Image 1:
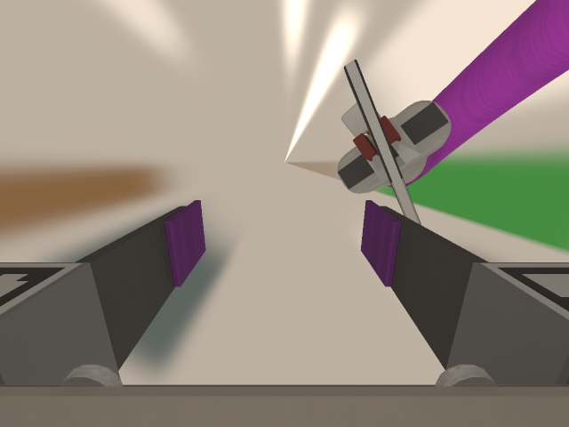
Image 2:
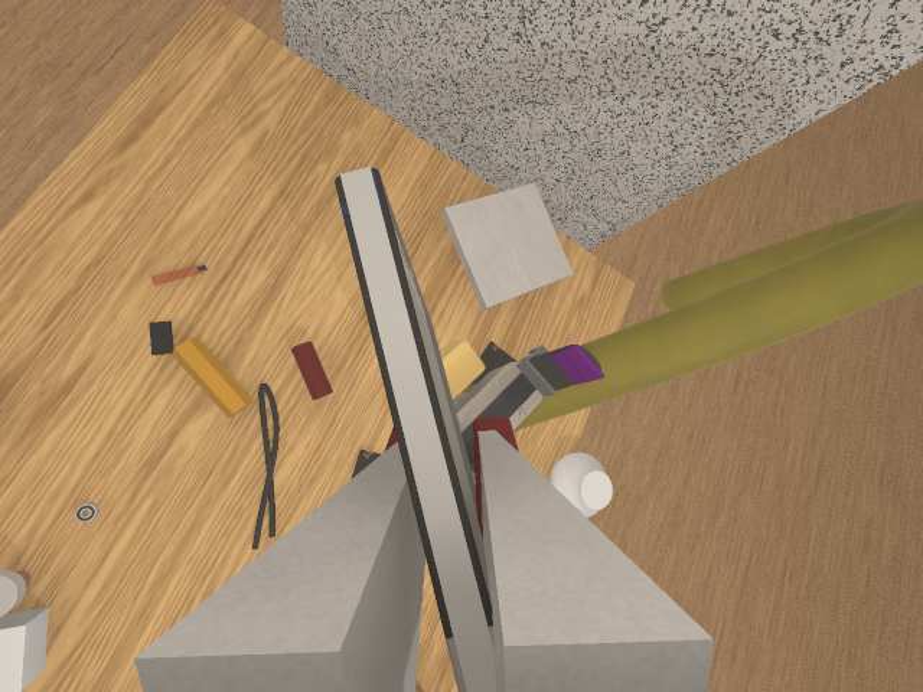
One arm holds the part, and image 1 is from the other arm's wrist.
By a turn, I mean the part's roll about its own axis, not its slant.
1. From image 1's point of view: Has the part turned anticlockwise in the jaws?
no

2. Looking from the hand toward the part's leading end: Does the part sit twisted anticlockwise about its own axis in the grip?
yes
